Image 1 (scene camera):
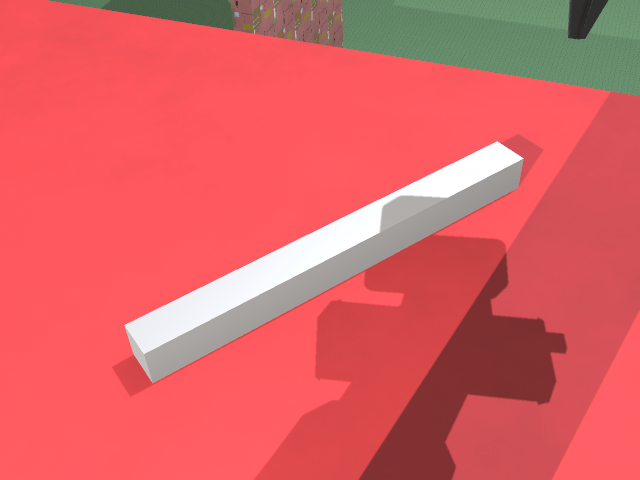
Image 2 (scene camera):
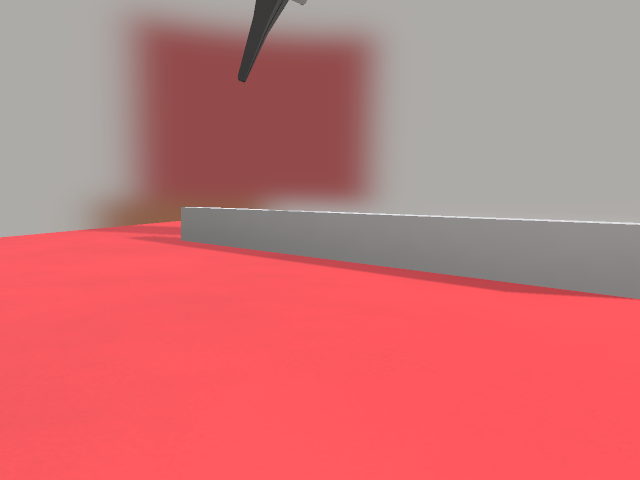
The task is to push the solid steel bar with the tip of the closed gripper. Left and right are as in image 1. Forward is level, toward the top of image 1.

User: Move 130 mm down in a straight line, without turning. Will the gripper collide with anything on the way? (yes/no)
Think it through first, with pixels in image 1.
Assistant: Path of the gripper's tip: (576, 35) to (537, 218)
Height above the table: 125 mm to -5 mm
After 124 mm, a finger hits the table at (537, 214).
Answer: yes
